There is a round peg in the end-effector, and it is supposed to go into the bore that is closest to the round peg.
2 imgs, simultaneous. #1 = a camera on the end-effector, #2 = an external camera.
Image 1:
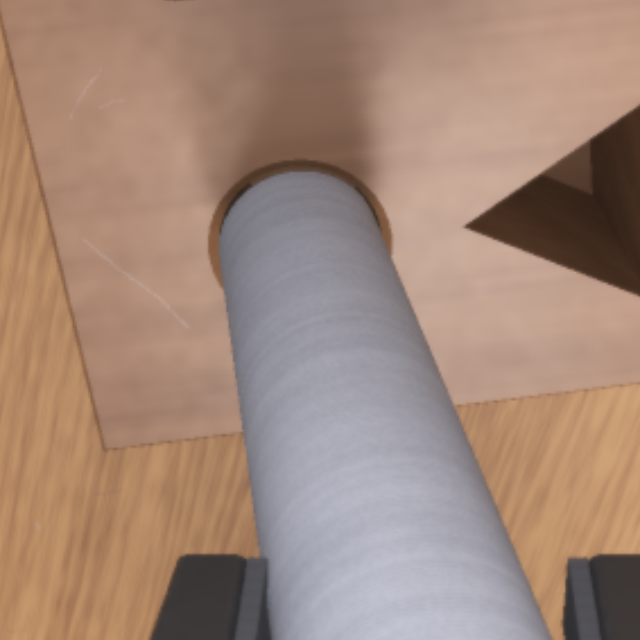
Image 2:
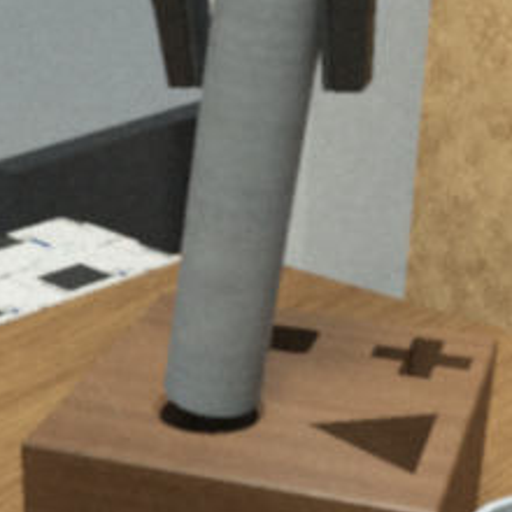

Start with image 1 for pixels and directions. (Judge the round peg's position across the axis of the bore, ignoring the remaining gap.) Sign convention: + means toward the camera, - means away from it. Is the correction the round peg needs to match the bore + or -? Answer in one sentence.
The correction is -.
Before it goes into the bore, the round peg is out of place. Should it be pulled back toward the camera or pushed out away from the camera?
Pushed out
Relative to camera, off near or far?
Near
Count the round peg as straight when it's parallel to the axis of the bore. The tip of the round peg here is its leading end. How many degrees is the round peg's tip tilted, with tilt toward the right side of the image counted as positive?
-7°
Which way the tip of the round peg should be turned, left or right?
It should be turned to the right.
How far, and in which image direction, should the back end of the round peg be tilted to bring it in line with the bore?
7° to the left
